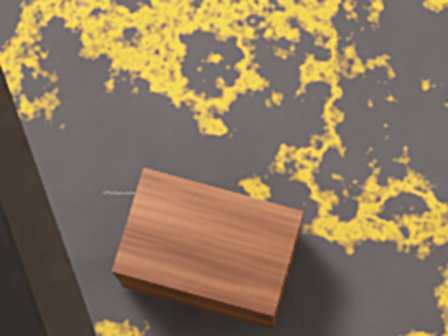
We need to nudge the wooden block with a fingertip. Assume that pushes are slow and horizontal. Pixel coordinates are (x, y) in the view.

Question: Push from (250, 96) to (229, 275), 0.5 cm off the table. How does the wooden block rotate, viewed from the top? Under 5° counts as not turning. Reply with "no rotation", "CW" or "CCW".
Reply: CW
